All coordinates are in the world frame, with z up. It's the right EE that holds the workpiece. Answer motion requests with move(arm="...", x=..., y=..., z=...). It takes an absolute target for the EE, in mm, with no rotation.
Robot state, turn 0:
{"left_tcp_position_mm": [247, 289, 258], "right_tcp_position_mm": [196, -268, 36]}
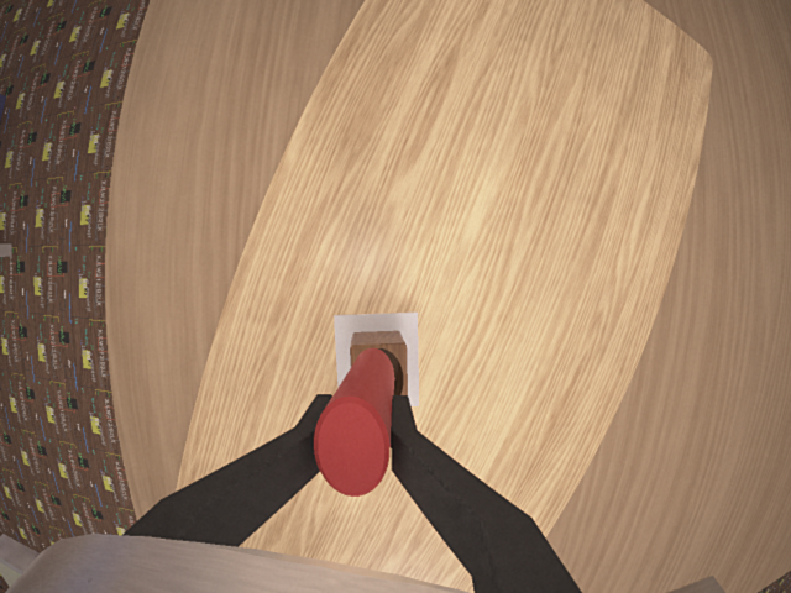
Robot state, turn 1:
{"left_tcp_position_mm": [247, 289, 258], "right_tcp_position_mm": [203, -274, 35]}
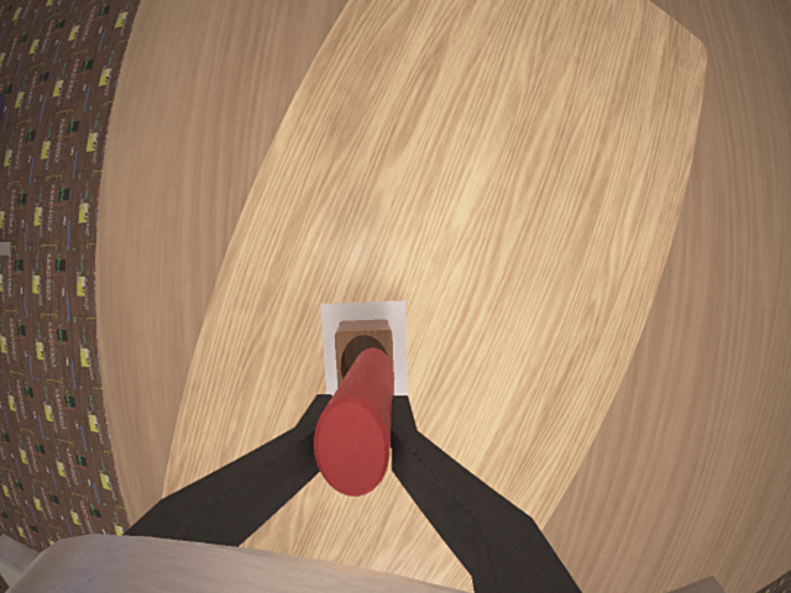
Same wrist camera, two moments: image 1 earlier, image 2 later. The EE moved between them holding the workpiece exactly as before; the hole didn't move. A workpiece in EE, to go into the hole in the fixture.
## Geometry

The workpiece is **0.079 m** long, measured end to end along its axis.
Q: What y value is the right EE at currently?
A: -274
